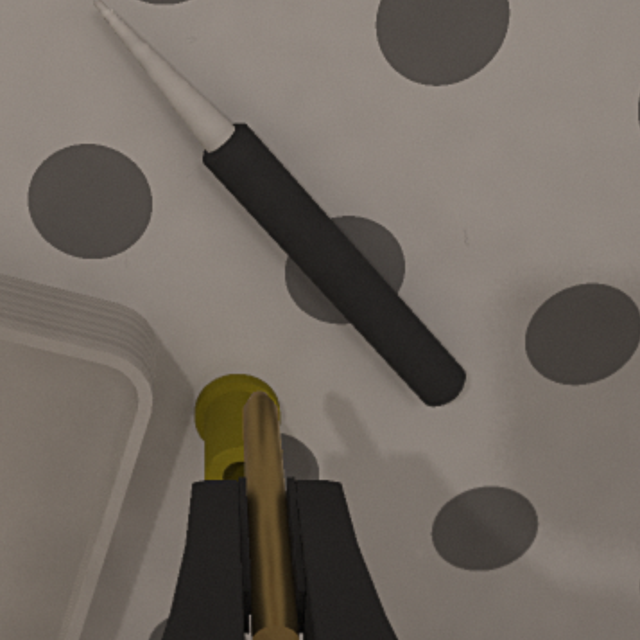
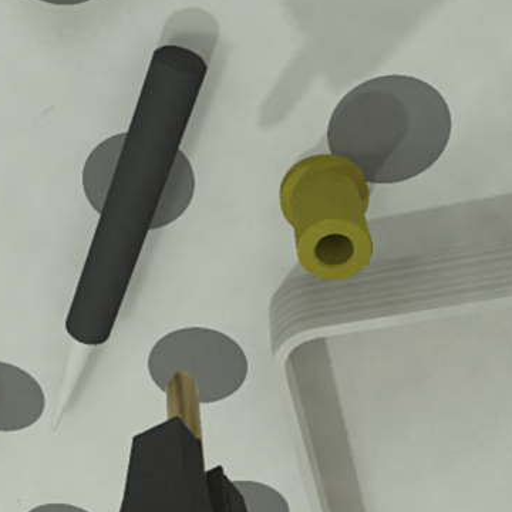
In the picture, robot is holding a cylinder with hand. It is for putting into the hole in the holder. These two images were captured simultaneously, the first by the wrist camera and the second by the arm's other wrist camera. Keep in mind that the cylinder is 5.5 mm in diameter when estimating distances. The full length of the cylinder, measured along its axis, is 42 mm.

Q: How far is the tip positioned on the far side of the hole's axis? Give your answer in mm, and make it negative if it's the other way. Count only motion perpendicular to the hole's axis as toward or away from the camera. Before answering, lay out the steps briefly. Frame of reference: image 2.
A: Image 2: tip at (181, 376), hole at (334, 251)
Image 1: tip at (259, 397), hole at (241, 478)
Let g be the gap along the axis, d the offset away from image 2's camera, and s the offset to the right in image 2
s ≈ -28.3 mm
In image 2 it looks 16.7 mm out along the axis: 0.57 g + 0.81 d + 0.13 s = 16.7
In image 1 it looks -11.8 mm out along the axis: 0.63 g - 0.38 d + 0.68 s = -11.8
Solving: g = 18.9 mm, d = 11.8 mm
Final answer: 11.8
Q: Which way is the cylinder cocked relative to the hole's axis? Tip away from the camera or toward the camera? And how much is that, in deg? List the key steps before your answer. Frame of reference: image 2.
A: If it were straight, the cylinder would be seen about 43° from end-on
It's seen about 40° from end-on
Its back end leans 43 - 40 = 3° toward the camera, so its tip points away from the camera
Final answer: away, 3°
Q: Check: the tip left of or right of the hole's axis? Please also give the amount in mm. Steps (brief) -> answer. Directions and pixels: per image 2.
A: Tip at (181, 376), hole at (334, 251)
Gap along the axis ≈ 18.9 mm
Pushed straight in, it lands at (185, 309)
Its miss has a component of 151.8 px left
Scale that way ≈ 5.36 px/mm
Offset = 151.8 / 5.36 = 28.3 mm
Final answer: left, 28.3 mm
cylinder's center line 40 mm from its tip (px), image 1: (274, 624)
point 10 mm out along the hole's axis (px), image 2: (341, 283)
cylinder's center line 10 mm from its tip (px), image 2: (183, 417)
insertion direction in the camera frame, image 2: [0.09, -0.49, 0.87]
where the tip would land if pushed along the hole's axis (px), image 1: (252, 334)
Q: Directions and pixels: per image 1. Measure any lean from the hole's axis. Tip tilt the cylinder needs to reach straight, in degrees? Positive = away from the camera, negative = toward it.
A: +6°
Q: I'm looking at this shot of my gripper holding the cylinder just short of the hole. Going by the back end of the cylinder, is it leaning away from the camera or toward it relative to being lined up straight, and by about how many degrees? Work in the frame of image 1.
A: Away from the camera, 6°
